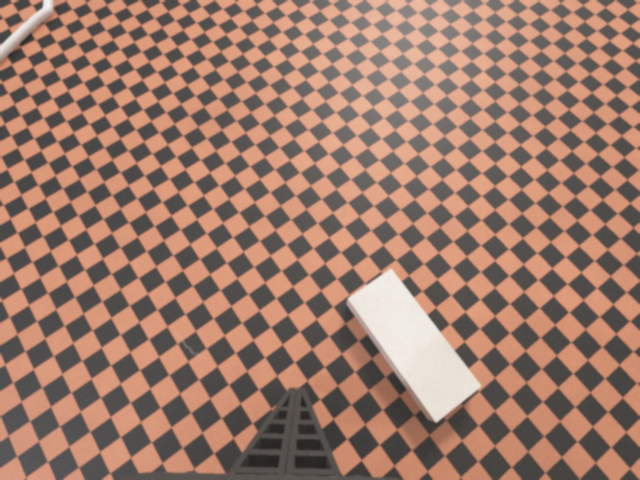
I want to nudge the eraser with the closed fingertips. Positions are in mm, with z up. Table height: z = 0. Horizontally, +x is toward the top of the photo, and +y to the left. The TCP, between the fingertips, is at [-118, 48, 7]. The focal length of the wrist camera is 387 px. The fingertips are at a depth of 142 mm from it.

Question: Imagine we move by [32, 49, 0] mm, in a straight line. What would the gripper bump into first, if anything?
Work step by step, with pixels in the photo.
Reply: Path of the gripper's tip: [297, 392] to [175, 304]
Height above the table: 7 mm to 7 mm
Nothing is in the way.
Answer: Nothing

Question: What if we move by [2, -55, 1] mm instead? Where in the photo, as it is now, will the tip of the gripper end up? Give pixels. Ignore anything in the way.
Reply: [447, 386]

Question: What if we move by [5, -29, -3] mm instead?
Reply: [374, 377]

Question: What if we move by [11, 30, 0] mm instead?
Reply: [217, 360]
